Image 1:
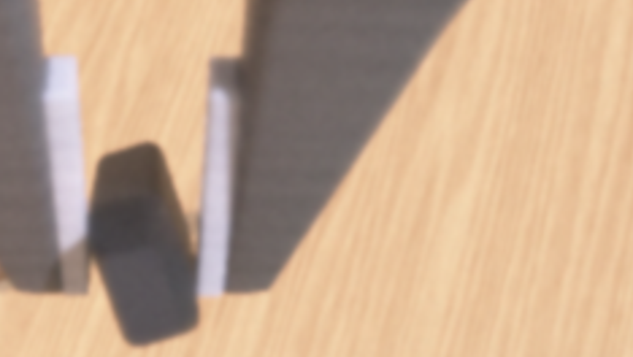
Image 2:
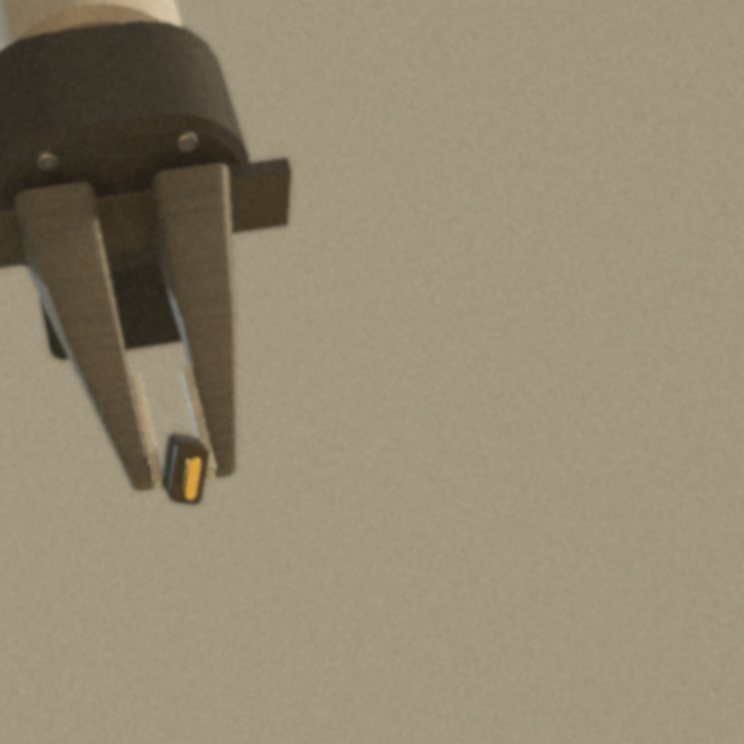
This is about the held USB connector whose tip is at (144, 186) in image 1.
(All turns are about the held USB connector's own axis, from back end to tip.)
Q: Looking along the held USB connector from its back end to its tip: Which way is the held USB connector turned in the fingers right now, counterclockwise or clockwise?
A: counterclockwise
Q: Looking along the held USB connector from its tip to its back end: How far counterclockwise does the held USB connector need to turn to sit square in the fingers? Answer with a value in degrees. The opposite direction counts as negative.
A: 18
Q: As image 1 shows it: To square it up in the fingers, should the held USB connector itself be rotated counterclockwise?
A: no
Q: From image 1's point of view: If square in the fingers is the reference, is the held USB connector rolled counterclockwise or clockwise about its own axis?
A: counterclockwise
